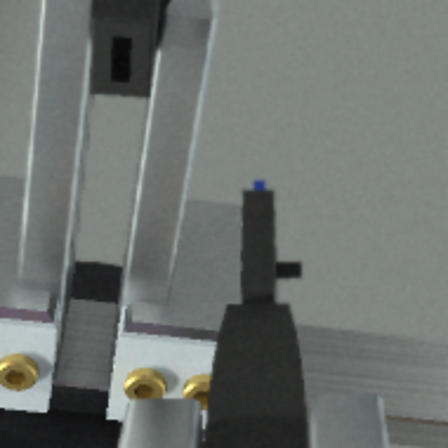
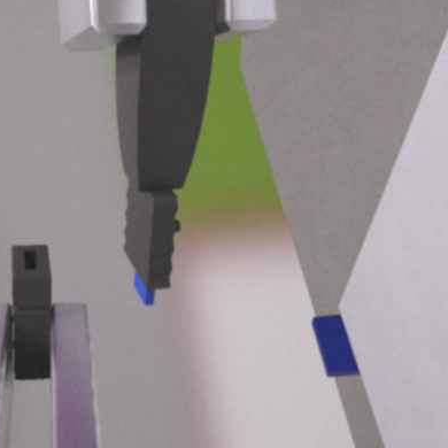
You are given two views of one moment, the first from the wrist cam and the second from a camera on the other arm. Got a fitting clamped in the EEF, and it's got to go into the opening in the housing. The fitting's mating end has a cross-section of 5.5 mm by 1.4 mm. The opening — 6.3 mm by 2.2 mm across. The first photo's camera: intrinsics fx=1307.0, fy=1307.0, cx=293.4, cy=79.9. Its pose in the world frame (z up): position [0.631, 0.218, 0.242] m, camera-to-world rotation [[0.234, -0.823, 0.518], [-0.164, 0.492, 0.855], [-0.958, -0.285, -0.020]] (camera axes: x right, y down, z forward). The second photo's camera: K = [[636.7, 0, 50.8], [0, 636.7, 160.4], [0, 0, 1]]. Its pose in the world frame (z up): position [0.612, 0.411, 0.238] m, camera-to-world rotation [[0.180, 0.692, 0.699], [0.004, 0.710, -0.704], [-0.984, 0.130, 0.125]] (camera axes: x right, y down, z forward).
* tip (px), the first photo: (260, 196)
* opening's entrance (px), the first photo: (121, 59)
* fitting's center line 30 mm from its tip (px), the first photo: (258, 405)
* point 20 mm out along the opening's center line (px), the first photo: (102, 183)
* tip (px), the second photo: (143, 295)
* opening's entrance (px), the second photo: (30, 259)
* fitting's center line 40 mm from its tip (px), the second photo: (163, 38)
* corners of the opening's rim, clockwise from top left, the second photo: (23, 250), (35, 250), (37, 269), (25, 269)
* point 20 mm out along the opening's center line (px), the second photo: (29, 156)
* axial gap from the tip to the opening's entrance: 3 mm
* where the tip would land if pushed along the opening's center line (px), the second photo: (142, 311)
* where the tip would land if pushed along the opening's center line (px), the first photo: (260, 178)

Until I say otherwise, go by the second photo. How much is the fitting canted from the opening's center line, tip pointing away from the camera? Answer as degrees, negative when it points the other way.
0

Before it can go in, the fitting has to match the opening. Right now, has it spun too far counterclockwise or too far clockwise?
counterclockwise

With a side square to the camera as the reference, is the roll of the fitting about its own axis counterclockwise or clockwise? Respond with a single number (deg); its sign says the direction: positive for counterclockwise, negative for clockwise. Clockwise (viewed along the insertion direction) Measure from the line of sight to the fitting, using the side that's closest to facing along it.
+21

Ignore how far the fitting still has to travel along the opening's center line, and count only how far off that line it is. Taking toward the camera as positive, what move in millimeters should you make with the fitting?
-14 mm

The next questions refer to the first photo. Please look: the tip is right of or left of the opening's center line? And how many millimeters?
right, 17 mm
